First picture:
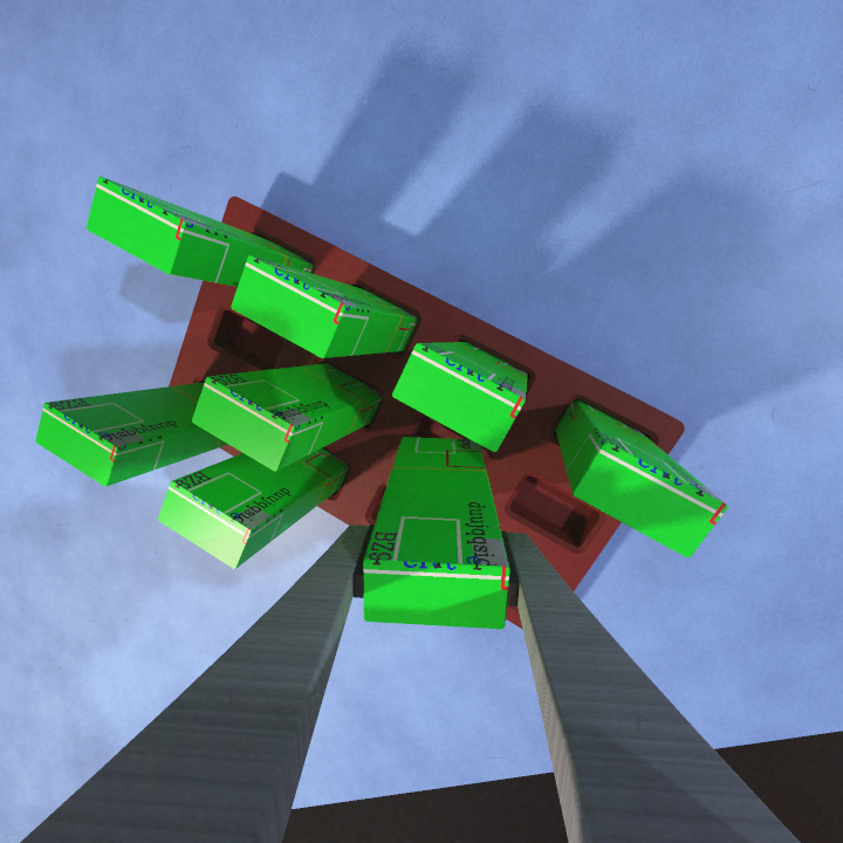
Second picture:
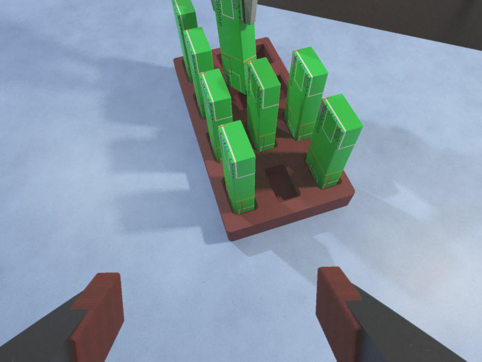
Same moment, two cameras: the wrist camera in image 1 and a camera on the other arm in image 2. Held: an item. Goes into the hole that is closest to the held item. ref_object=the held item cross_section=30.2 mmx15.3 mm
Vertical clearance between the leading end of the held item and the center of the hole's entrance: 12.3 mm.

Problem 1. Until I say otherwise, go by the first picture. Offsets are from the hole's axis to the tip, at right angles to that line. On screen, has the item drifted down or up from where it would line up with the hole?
Up

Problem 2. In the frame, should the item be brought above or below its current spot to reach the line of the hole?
Below

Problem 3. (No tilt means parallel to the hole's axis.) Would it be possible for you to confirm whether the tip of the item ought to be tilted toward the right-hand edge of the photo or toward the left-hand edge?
It ought to be tilted toward the right-hand edge.

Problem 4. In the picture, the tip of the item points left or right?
left

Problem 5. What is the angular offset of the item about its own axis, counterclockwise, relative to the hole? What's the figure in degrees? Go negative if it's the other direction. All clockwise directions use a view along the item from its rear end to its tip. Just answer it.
24

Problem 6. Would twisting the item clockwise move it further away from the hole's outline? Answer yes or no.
No

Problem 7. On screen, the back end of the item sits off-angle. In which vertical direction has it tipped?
Down

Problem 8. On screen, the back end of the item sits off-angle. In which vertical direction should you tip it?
Up
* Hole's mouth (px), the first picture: (444, 452)
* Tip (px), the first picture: (439, 456)
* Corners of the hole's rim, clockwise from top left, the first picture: (419, 415), (488, 453), (468, 488), (401, 451)
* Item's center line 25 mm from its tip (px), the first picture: (438, 482)
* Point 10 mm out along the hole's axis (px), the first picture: (439, 458)
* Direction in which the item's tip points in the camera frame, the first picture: [0.05, -0.27, 0.96]
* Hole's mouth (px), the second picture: (243, 94)
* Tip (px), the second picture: (241, 85)
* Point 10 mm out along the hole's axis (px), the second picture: (242, 87)
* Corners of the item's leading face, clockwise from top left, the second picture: (224, 83), (236, 76), (258, 87), (246, 95)
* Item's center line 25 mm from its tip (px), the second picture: (238, 60)
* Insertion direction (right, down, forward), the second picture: [0.03, 0.50, 0.86]
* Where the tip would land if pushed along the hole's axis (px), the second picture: (241, 95)
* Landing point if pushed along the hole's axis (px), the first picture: (445, 449)
